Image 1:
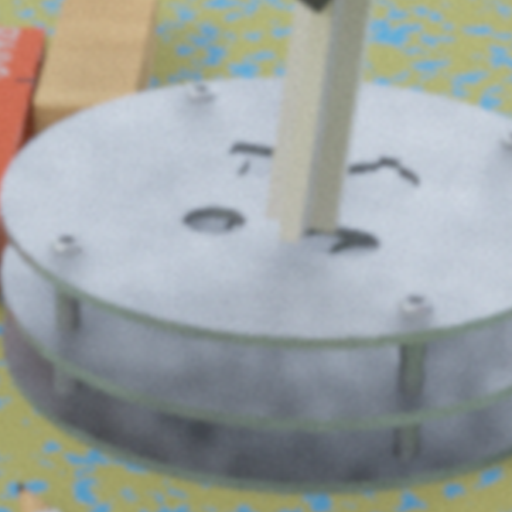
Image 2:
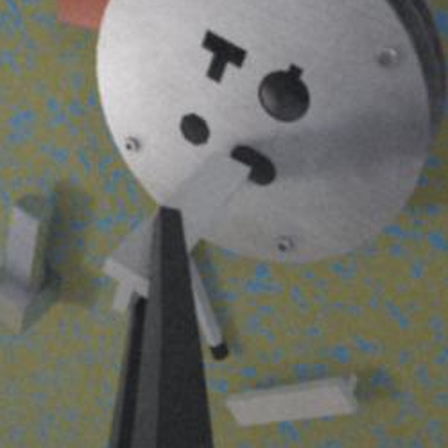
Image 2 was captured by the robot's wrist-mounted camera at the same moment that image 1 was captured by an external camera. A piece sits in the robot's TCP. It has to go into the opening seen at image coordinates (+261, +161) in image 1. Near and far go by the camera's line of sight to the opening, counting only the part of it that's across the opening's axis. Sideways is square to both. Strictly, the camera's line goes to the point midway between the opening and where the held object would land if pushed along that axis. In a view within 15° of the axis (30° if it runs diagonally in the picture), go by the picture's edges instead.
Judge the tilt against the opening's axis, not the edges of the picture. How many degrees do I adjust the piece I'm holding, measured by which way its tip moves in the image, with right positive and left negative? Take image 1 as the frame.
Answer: 6°

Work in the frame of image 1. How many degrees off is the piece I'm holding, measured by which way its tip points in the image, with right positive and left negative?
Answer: -6°

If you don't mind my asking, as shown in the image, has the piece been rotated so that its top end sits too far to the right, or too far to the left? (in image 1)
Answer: Its top end sits 6° too far to the right.

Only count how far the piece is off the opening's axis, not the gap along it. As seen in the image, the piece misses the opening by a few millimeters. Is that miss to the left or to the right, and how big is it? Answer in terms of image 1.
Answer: To the right, 8 mm

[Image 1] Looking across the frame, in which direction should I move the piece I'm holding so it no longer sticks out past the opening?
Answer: To the left.

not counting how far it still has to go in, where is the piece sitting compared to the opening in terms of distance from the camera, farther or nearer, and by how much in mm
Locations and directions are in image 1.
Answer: nearer, 40 mm

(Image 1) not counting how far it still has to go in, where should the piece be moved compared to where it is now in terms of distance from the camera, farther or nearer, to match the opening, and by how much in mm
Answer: farther, 40 mm

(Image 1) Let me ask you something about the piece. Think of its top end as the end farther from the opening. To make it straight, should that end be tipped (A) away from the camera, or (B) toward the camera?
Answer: B
